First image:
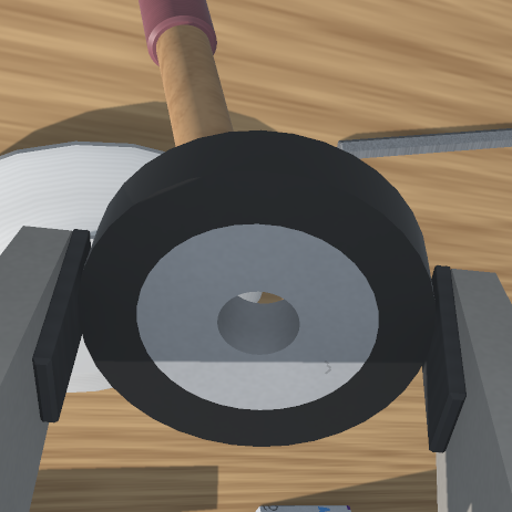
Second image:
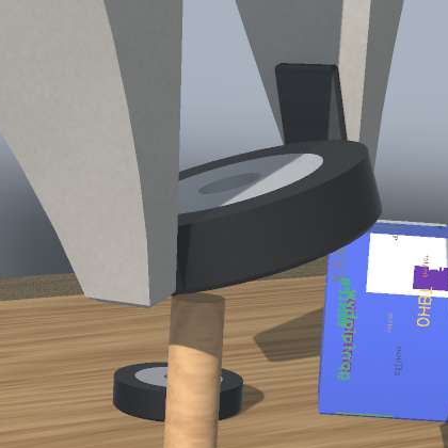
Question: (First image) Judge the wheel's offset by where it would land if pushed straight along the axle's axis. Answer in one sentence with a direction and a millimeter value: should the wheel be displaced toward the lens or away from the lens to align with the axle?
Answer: It should be displaced 6 mm toward the lens.
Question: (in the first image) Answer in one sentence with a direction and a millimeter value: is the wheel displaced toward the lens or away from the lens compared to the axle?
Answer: It is displaced 6 mm away from the lens.
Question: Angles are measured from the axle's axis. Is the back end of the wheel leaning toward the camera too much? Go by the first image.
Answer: Yes
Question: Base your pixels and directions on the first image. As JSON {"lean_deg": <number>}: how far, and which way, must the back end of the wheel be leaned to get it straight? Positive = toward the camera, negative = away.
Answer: {"lean_deg": -15}
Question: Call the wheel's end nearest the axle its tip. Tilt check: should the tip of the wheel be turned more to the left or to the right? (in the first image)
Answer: left
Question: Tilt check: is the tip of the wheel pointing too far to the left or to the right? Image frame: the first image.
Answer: right
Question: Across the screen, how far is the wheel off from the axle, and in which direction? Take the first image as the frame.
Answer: 3 mm to the right
